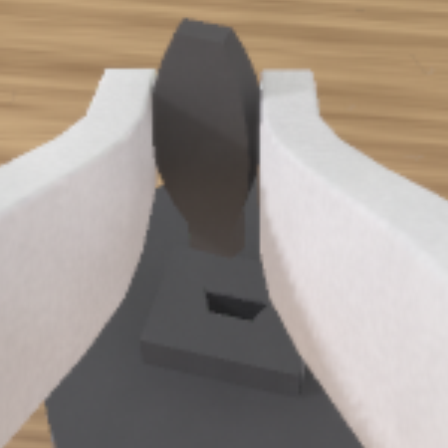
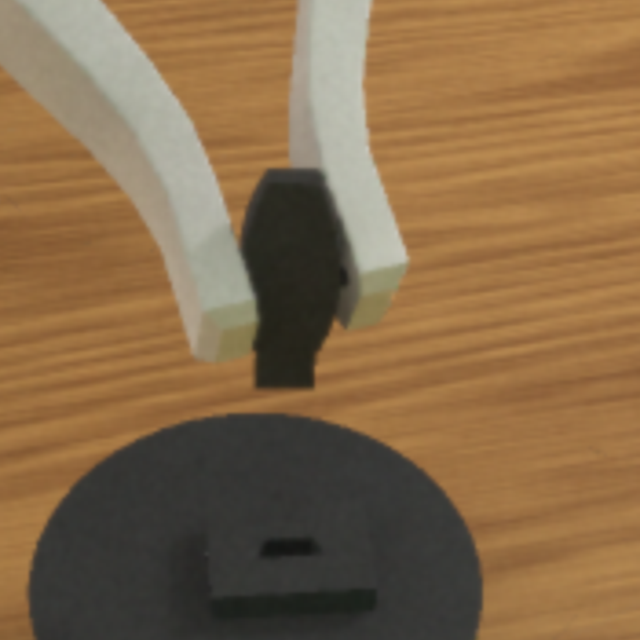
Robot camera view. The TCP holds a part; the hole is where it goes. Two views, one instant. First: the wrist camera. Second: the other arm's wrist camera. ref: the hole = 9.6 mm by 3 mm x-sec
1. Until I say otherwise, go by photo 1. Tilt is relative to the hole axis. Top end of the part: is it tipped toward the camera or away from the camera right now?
away
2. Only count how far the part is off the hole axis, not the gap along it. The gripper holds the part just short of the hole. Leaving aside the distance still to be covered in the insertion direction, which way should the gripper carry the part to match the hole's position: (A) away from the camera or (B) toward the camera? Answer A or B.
A
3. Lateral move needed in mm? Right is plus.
2 mm
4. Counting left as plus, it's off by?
2 mm
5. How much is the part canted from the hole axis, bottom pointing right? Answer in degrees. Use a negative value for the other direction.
0
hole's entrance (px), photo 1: x=233, y=306
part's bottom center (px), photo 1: x=213, y=247
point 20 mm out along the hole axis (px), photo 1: x=230, y=214
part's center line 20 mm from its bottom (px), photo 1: x=208, y=131
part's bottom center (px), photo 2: x=283, y=384
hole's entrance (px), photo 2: x=288, y=547
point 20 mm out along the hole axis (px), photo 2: x=290, y=451
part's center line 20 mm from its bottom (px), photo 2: x=289, y=274
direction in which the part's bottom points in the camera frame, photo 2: [-0.01, 0.64, 0.77]
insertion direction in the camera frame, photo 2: [0.01, 0.68, 0.73]
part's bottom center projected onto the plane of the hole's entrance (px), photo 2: x=282, y=501
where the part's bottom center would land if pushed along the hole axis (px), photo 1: x=218, y=360
